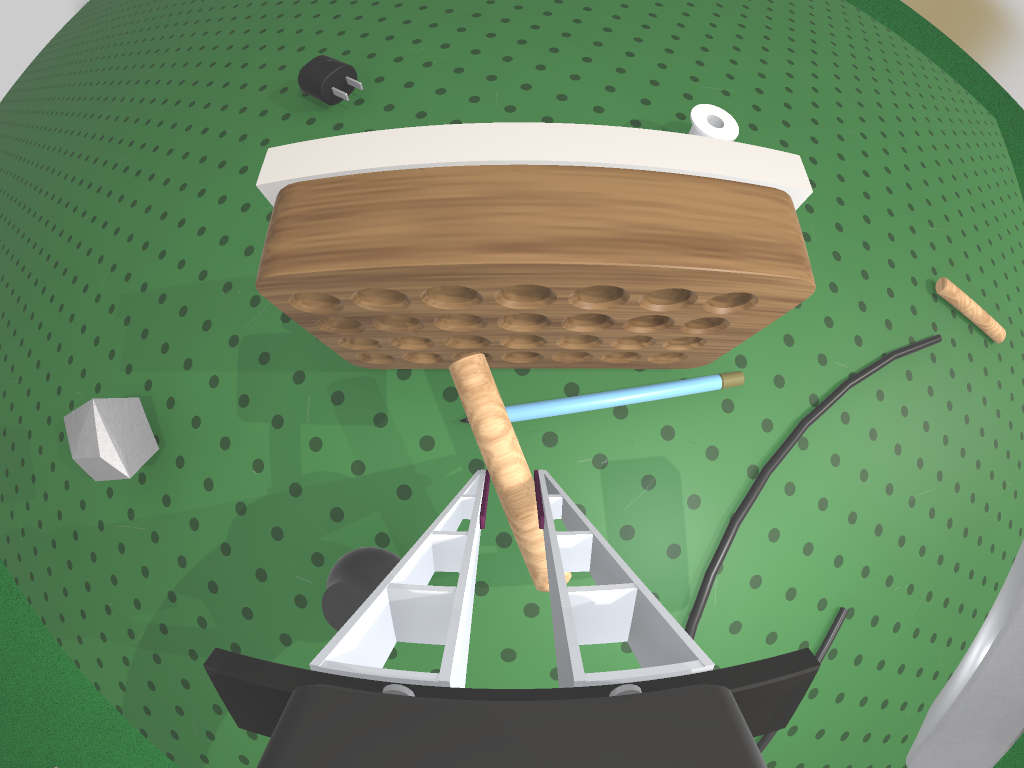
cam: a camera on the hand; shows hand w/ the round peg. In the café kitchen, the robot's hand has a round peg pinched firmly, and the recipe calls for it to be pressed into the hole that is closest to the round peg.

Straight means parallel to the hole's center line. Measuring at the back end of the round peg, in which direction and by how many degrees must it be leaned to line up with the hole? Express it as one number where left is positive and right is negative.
+22°

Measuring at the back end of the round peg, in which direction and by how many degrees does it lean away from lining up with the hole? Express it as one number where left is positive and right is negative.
-22°

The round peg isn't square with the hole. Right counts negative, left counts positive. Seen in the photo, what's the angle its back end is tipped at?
-22°

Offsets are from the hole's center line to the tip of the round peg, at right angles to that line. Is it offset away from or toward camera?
Away

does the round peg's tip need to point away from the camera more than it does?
yes
